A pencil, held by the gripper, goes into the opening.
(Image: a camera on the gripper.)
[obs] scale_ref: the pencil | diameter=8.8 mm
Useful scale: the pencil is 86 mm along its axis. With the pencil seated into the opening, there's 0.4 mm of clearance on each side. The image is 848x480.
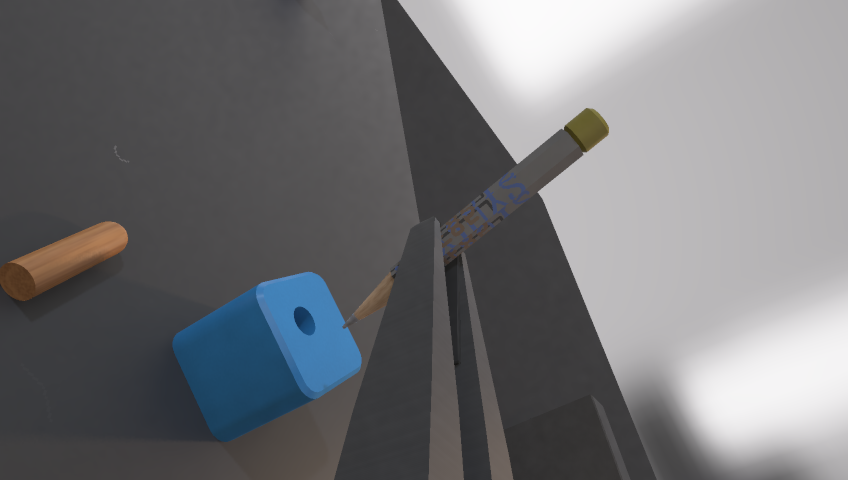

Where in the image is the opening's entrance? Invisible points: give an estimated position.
(304, 320)
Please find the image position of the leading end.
(343, 327)
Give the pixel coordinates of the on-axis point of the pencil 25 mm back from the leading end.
(412, 271)
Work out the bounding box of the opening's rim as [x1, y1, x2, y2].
[293, 306, 315, 335]
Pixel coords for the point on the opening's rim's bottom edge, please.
(312, 334)
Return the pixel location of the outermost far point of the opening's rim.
(312, 316)
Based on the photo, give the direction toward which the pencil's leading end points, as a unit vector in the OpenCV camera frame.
[-0.76, 0.63, 0.16]
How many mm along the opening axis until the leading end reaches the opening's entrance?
16.6 mm
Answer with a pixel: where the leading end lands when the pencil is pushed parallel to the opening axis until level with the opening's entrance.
(297, 352)
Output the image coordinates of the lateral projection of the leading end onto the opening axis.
(348, 296)
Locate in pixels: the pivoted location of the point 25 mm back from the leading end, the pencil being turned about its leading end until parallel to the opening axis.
(418, 287)
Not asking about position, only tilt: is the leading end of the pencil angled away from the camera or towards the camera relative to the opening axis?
towards
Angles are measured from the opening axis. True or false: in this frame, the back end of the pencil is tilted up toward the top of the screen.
True
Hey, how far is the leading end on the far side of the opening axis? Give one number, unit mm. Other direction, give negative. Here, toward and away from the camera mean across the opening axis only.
-10.6
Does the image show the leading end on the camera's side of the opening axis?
yes
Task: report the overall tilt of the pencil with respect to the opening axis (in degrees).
14
